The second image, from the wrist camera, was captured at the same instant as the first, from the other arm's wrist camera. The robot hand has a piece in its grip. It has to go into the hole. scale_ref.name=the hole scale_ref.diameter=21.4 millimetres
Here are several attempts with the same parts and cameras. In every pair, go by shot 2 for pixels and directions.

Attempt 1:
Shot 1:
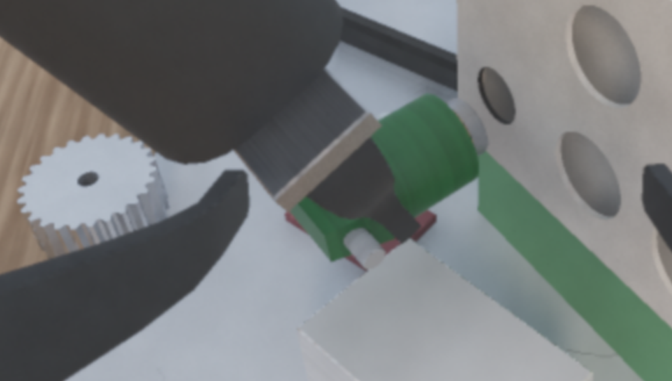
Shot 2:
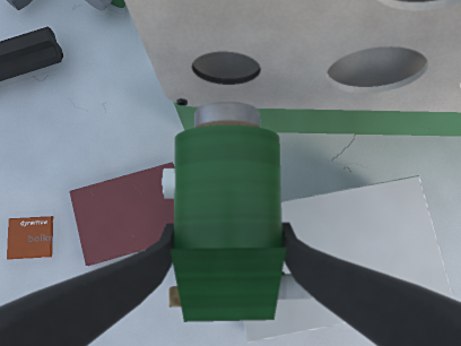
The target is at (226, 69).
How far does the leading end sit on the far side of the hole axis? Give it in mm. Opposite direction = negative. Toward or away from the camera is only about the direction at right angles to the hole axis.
7
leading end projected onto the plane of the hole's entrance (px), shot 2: (228, 79)
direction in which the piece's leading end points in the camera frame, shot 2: [-0.02, -0.99, 0.13]
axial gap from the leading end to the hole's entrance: 11 mm

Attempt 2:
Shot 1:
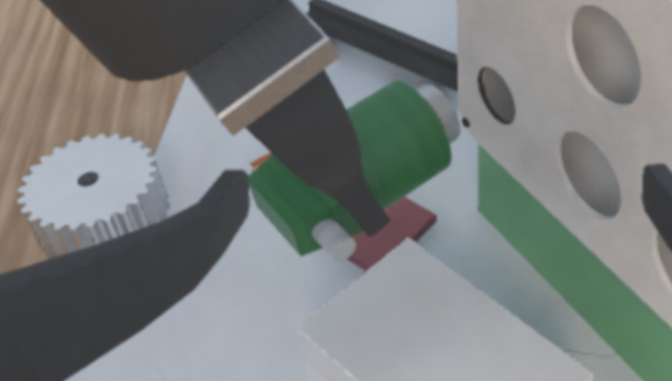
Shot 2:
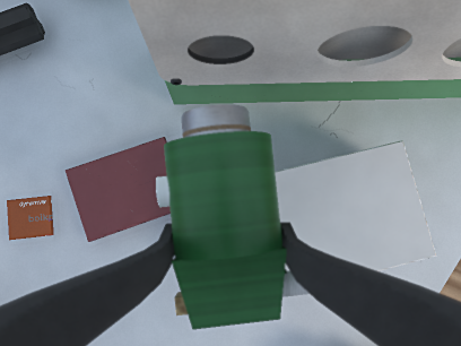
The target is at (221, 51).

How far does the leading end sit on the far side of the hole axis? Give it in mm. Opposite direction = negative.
-2
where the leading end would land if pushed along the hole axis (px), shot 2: (212, 48)
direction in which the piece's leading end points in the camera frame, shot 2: [-0.10, -0.99, 0.02]
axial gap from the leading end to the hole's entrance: 21 mm

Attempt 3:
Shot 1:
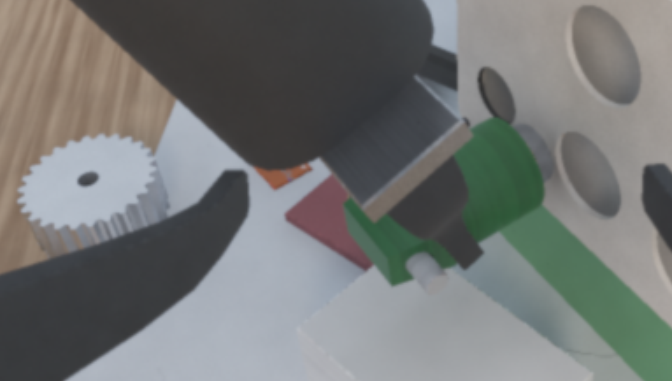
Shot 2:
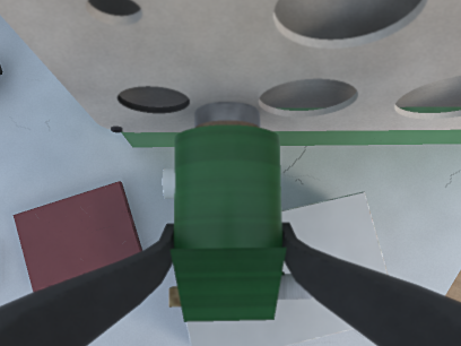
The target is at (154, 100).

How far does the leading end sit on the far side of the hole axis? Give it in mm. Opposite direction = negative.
7
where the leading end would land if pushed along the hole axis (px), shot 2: (227, 110)
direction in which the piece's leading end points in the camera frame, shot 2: [-0.02, -0.99, 0.13]
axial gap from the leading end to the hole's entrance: 1 mm
